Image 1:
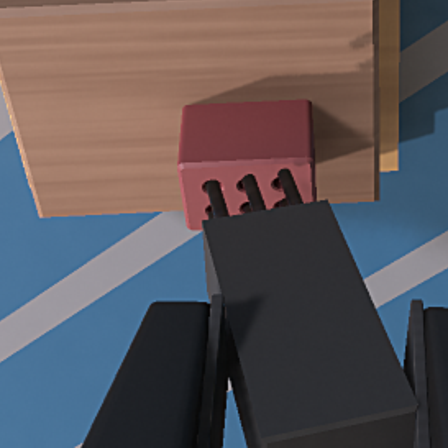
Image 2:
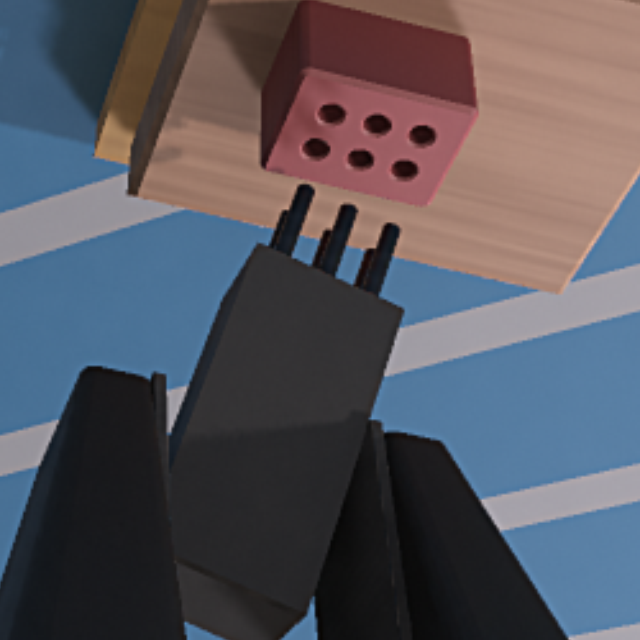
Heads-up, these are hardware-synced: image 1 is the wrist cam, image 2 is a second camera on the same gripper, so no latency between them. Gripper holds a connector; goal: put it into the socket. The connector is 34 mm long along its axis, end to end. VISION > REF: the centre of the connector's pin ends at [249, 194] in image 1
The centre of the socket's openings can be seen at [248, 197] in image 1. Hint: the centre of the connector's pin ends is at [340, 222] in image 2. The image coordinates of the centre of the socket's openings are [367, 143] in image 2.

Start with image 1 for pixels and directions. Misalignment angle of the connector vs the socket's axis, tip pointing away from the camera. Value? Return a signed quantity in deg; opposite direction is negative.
13
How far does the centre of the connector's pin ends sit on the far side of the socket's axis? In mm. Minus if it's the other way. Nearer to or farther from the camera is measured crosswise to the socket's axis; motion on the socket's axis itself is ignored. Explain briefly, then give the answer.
Image 1: tip at [249, 194], socket at [248, 197]
Image 2: tip at [340, 222], socket at [367, 143]
Let g be the gap along the axis, d the offset away from image 1's camera, and s the offset to the right in image 1
s ≈ 0.1 mm
In image 1 it looks -0.3 mm out along the axis: 0.75 g + 0.66 d = -0.3
In image 2 it looks 5.7 mm out along the axis: 0.65 g - 0.67 d - 0.36 s = 5.7
Solving: g = 3.8 mm, d = -4.8 mm
=> -4.8
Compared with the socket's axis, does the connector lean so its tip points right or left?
Left
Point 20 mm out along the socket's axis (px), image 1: [244, 368]
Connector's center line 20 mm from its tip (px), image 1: [297, 334]
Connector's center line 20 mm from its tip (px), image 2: [264, 436]
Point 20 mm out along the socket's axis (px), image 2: [377, 338]
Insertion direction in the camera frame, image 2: [0.08, -0.75, 0.65]
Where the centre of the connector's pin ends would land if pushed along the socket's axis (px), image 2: [339, 187]
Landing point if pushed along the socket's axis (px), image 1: [250, 165]
